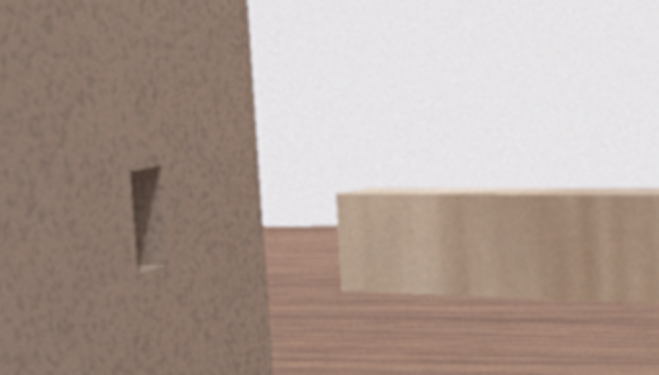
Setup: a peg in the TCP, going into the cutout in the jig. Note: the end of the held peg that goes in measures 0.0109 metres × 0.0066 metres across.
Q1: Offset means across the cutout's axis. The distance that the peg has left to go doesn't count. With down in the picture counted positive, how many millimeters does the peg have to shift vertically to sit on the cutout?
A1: -2.6 mm

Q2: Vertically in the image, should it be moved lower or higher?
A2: Higher

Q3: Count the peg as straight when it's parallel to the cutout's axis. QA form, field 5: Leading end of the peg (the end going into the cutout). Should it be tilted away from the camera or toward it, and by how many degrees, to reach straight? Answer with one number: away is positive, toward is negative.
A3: -17°

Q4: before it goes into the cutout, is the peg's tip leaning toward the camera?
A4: no

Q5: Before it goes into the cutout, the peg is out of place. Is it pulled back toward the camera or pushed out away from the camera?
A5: Pulled back

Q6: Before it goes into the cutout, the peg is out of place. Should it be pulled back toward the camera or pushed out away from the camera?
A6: Pushed out
